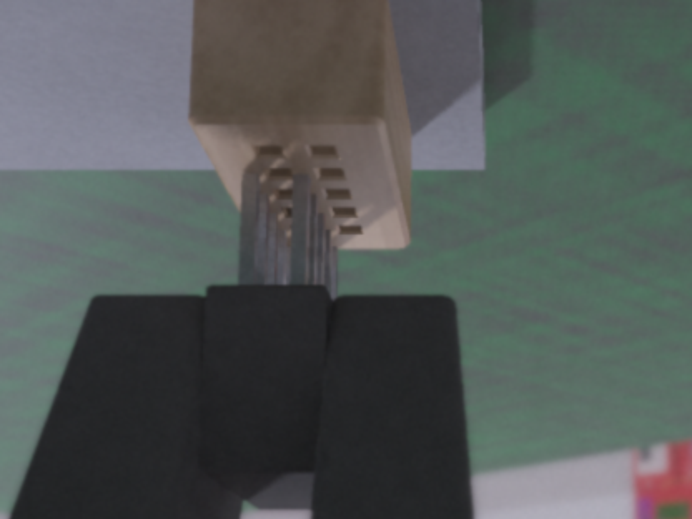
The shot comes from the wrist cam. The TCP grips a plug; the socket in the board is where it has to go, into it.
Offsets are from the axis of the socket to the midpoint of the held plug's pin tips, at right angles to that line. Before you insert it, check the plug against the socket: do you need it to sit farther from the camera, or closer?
Closer

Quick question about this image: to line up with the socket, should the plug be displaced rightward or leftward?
It should be displaced rightward.

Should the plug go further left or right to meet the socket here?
right
